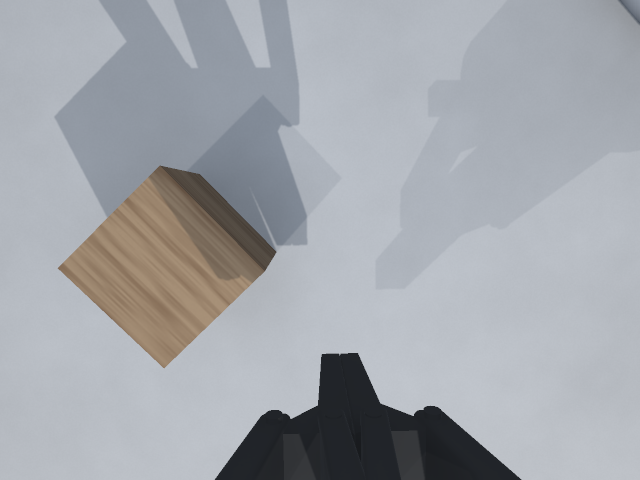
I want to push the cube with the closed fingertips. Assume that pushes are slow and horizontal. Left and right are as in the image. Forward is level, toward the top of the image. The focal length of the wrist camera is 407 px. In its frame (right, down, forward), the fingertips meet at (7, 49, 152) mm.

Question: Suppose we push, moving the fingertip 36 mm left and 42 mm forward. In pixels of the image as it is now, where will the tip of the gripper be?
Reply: (239, 259)

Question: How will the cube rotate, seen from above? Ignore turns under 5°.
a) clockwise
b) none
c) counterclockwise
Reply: c

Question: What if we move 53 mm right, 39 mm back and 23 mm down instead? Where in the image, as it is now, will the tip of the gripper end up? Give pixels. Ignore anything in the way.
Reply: (456, 432)

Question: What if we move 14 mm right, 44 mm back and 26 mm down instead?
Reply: (366, 441)
